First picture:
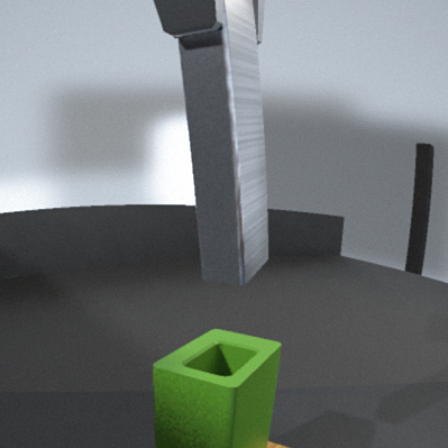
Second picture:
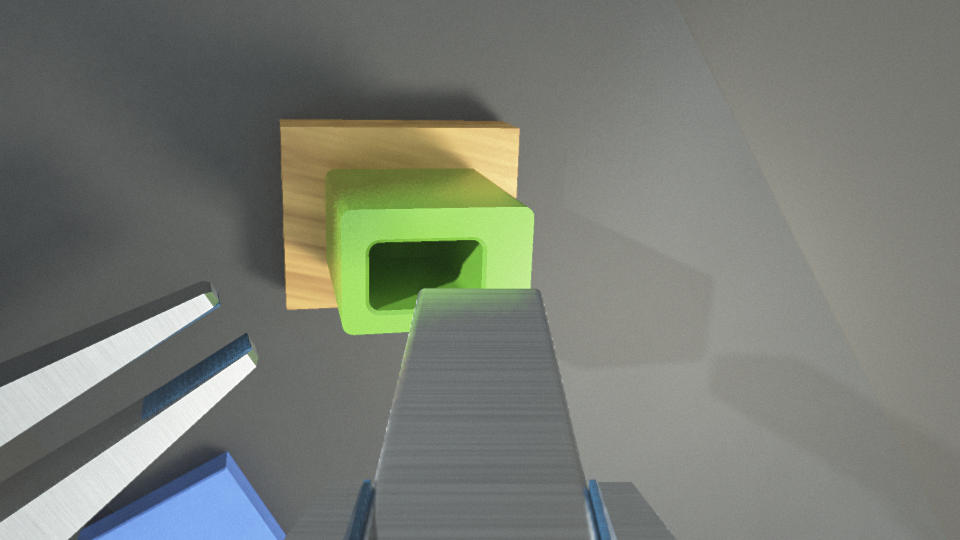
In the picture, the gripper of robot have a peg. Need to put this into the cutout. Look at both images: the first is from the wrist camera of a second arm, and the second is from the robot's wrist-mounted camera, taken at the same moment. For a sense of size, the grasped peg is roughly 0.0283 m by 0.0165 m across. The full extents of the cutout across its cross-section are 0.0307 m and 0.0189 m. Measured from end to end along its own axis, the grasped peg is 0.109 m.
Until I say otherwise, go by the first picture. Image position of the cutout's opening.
[222, 356]
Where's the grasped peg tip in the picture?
[237, 267]
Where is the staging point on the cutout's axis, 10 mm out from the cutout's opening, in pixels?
[224, 332]
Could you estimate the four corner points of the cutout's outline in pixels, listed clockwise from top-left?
[181, 364], [218, 340], [259, 349], [227, 376]
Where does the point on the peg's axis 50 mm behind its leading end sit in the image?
[228, 132]
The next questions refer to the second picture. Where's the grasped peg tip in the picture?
[479, 322]
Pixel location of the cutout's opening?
[427, 276]
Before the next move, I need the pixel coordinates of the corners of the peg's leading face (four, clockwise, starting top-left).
[417, 288], [542, 288], [540, 355], [419, 355]
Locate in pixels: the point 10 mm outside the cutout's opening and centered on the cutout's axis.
[434, 287]
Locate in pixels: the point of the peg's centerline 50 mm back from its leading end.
[479, 422]
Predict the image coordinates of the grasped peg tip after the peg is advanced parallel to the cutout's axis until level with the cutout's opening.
[449, 279]
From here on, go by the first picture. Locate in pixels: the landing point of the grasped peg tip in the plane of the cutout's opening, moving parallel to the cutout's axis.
[231, 352]
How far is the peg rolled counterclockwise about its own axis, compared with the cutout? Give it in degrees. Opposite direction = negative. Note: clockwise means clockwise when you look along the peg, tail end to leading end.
+2
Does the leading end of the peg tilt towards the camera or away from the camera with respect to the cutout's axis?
away
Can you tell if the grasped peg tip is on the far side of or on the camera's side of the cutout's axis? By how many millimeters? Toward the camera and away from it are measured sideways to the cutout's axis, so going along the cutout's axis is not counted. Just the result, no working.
far side, 5.2 mm
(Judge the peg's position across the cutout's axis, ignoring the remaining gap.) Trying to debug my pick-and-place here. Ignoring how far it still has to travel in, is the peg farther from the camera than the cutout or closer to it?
Farther
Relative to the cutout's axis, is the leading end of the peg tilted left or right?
right
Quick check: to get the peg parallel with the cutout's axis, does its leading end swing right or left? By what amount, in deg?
left, 6 degrees
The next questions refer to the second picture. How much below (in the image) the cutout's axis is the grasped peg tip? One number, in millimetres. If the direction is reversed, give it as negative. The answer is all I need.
+1.3
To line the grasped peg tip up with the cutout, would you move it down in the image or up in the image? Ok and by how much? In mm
up, 1.3 mm
